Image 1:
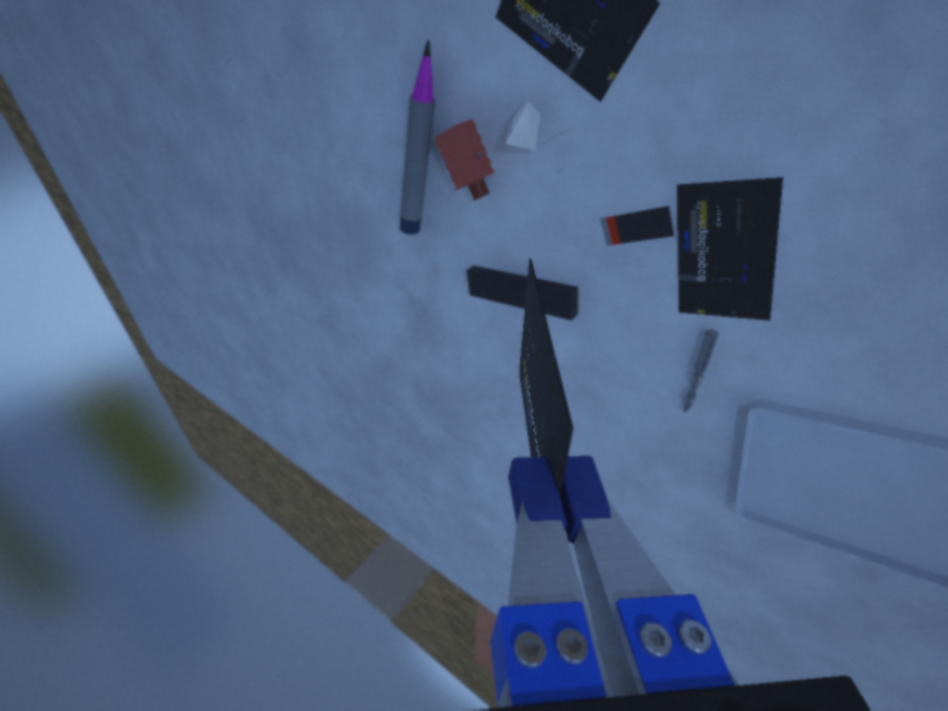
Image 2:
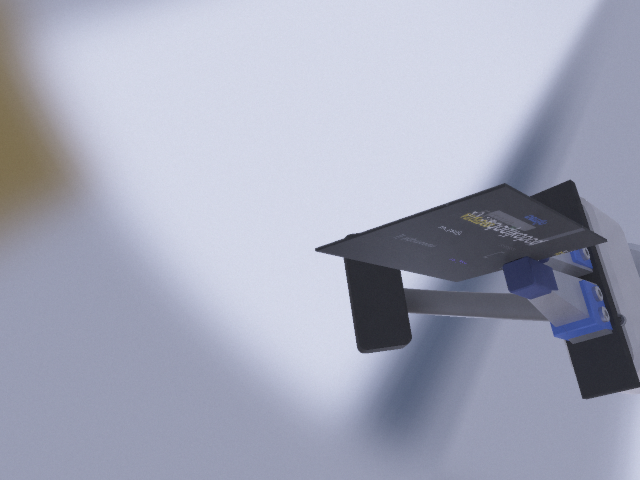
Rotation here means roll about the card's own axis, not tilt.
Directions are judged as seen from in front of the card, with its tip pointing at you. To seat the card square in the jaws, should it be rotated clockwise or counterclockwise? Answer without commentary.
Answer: Counterclockwise

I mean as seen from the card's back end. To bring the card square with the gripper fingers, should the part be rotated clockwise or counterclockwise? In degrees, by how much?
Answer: 4.1 deg clockwise
